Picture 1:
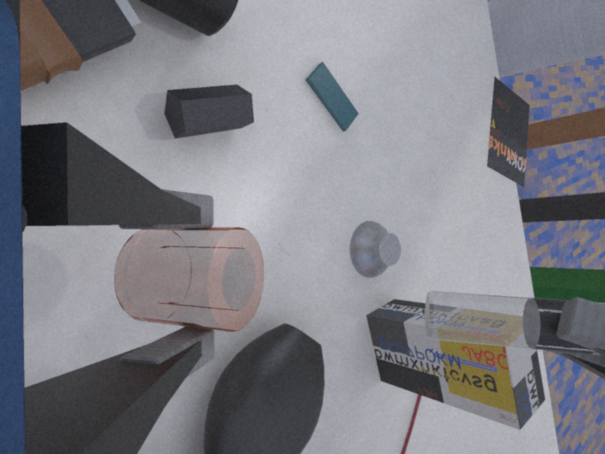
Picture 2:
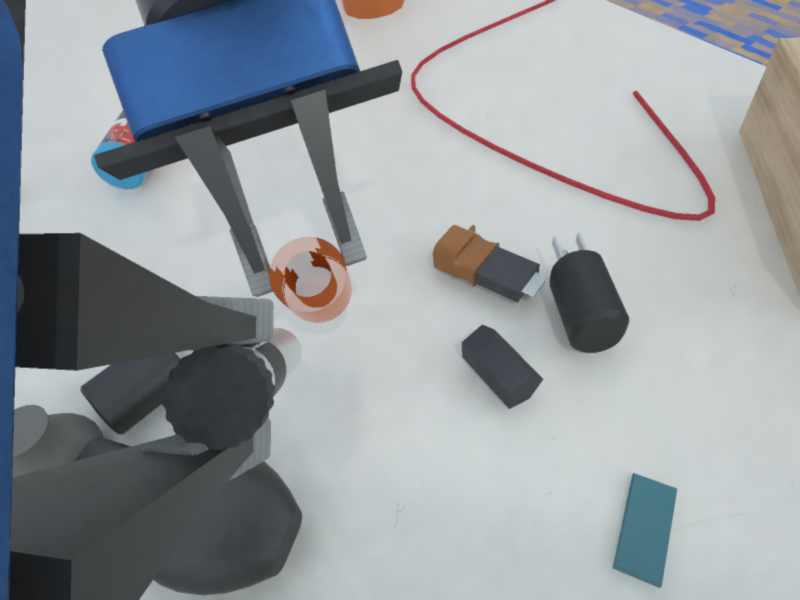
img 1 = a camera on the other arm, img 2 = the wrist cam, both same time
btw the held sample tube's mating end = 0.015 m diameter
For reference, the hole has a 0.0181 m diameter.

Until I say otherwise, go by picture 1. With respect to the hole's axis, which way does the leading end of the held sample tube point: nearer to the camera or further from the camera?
nearer
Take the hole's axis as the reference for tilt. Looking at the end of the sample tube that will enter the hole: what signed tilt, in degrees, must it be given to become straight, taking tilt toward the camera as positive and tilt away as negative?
-12°
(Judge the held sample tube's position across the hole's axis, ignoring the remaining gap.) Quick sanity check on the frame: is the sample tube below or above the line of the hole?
Below
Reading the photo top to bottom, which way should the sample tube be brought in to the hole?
Toward the top
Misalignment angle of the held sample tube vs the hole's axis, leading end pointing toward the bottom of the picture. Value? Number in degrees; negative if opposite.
0
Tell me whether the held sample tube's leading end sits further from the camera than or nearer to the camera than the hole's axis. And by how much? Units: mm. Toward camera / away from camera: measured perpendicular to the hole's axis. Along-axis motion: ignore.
33.8 mm further
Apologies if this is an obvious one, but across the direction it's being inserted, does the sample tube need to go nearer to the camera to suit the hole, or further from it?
nearer
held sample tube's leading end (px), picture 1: (427, 314)
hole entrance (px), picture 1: (240, 278)
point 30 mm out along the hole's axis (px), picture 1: (339, 284)
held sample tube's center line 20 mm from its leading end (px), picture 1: (495, 320)
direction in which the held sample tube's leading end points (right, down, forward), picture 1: [-0.98, -0.04, 0.20]
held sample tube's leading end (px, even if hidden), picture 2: (276, 353)
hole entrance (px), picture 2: (307, 273)
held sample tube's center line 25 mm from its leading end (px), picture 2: (258, 366)
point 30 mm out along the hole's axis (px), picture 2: (294, 253)
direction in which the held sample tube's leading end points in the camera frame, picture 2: [-0.05, -0.03, 1.00]
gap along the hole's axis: 48.4 mm
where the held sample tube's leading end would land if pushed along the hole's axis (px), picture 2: (302, 363)
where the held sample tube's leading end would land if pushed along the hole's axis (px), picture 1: (287, 302)
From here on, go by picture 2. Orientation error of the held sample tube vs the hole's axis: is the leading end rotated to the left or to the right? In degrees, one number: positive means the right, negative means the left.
-2
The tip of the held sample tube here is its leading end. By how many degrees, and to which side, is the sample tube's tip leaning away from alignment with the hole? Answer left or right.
2 degrees, left
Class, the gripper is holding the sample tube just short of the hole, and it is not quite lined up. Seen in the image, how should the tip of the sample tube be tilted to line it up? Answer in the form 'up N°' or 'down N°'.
down 12°
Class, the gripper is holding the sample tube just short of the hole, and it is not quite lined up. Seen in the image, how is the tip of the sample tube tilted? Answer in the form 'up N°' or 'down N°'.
up 12°
